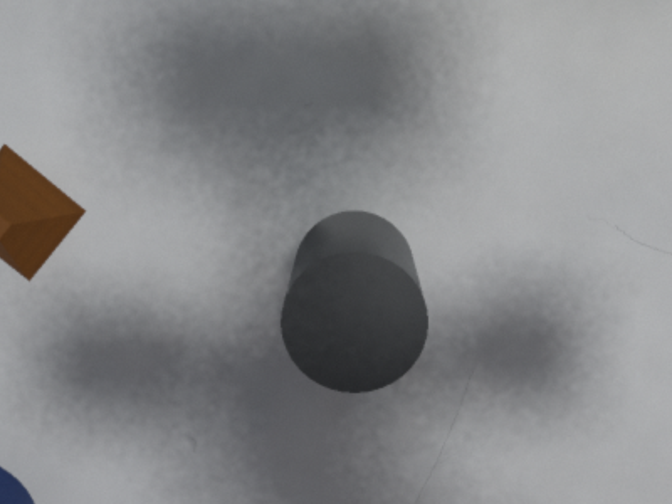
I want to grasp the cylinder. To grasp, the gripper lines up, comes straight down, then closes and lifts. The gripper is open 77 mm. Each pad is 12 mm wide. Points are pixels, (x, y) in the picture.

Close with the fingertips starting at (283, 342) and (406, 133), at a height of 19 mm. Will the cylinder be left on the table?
No
